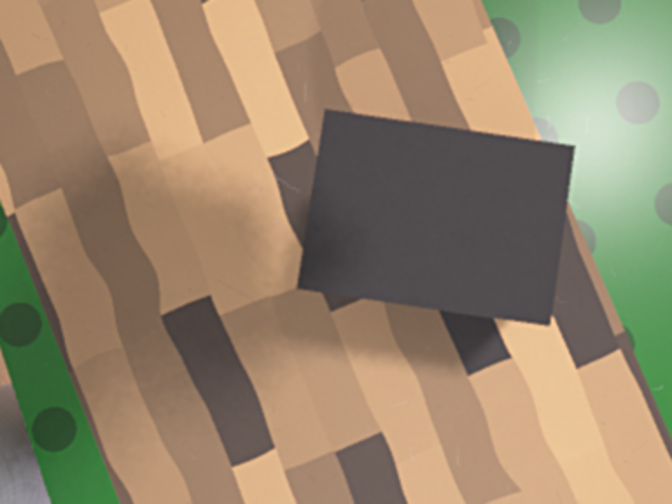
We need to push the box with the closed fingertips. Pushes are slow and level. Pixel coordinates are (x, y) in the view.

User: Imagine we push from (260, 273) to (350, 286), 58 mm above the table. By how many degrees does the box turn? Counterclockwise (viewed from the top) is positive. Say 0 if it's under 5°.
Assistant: 22
